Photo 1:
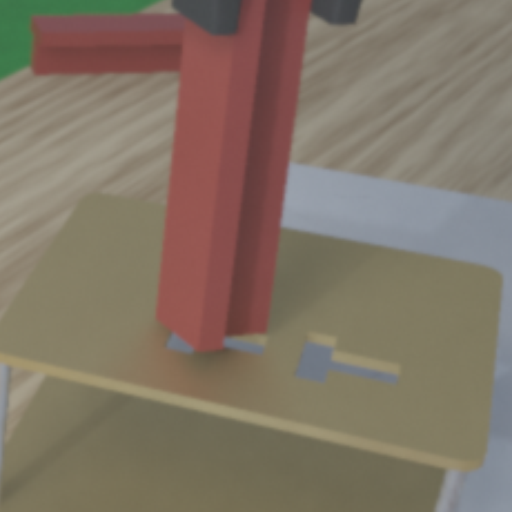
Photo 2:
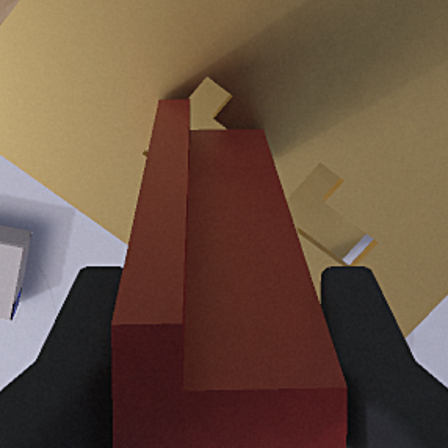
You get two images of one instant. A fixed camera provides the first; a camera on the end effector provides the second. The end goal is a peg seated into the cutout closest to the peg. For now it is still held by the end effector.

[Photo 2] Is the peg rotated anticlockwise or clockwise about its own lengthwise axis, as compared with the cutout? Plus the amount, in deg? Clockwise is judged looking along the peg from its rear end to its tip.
anticlockwise, 38.7 degrees

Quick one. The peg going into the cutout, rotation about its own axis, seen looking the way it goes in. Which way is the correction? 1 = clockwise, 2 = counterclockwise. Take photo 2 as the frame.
1

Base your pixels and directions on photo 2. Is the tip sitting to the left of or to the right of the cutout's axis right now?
left

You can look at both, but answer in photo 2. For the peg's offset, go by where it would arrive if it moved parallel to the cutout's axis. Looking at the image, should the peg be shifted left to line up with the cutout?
No

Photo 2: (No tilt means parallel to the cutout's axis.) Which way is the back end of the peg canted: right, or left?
It's canted right.

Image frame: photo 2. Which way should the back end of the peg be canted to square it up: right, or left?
It should be canted left.

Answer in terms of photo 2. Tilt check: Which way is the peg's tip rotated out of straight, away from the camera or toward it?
The tip is rotated 8.7° away from the camera.

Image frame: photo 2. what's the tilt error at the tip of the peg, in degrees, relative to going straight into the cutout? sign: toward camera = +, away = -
-8.7°

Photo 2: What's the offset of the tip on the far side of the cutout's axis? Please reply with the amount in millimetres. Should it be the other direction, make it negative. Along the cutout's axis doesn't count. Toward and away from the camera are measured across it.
0.2

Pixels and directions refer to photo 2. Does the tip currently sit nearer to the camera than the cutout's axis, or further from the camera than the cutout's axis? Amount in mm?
further, 0.2 mm
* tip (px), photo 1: (216, 330)
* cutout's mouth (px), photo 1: (218, 335)
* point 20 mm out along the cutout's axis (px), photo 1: (229, 273)
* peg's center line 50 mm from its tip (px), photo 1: (237, 159)
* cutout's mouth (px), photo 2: (215, 146)
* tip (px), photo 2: (211, 150)
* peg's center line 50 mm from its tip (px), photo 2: (216, 222)
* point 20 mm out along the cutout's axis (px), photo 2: (213, 182)
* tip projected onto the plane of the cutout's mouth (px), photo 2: (211, 146)
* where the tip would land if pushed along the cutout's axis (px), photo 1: (215, 336)
